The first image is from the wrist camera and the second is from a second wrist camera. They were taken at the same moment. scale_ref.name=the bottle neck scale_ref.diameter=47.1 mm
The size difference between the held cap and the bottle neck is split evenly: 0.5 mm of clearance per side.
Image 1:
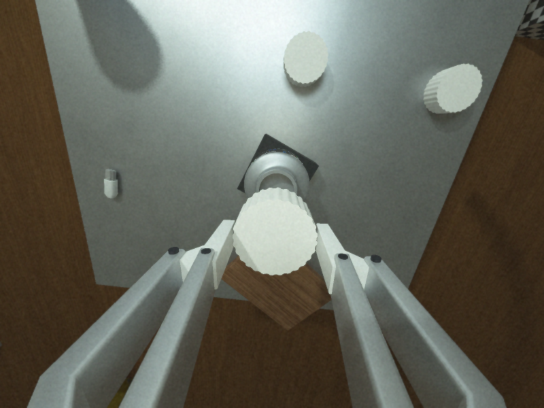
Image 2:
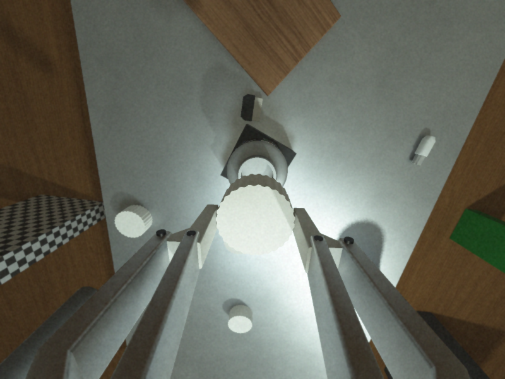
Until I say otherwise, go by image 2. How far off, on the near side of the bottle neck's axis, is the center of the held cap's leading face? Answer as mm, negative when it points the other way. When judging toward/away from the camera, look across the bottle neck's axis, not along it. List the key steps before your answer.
Image 2: leading end at (256, 206), bottle neck at (257, 176)
Image 1: leading end at (275, 222), bottle neck at (276, 190)
Let g be the gap along the axis, d the offset away from image 2's camera, and s the offset to the right in image 2
s ≈ 0.0 mm
In image 2 it looks 23.3 mm out along the axis: 0.27 g + 0.96 d = 23.3
In image 1 it looks 23.3 mm out along the axis: 0.27 g - 0.96 d + 0.01 s = 23.3
Solving: g = 86.3 mm, d = 0.0 mm
Answer: 0.0
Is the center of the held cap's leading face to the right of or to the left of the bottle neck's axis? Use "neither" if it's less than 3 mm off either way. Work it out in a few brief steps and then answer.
Leading end at (256, 206), bottle neck at (257, 176)
Gap along the axis ≈ 86.6 mm
Pushed straight on, it lands at (257, 176)
Its miss has a component of 0.0 px right
Scale that way ≈ 0.84 px/mm
Offset = 0.0 / 0.84 = 0.0 mm
Answer: neither
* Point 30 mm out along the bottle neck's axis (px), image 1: (276, 198)
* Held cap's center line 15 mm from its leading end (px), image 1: (275, 231)
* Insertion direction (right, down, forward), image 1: [0.02, -0.36, 0.93]
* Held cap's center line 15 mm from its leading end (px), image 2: (255, 214)
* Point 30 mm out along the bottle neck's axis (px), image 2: (256, 184)
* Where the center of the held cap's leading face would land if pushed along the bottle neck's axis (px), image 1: (276, 190)
